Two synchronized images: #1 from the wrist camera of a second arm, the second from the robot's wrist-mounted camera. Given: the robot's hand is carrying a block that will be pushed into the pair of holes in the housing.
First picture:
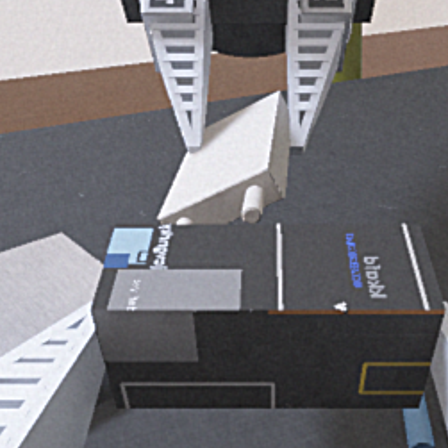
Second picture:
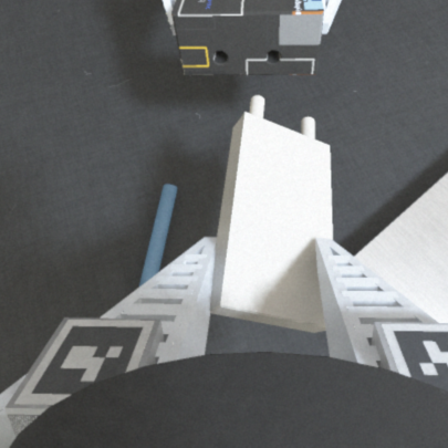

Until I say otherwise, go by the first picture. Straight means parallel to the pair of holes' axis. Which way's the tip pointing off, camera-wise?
Toward the camera.

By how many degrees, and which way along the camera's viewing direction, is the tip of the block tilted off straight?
9° toward the camera

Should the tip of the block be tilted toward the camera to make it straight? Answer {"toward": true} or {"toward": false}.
{"toward": false}

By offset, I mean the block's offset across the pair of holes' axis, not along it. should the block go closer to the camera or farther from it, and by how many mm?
closer to the camera, 7 mm

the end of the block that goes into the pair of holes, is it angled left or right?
left

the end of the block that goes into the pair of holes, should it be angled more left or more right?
right

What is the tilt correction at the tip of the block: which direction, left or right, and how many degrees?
Right, 4°

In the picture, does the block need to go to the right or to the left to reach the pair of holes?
It needs to go to the right.
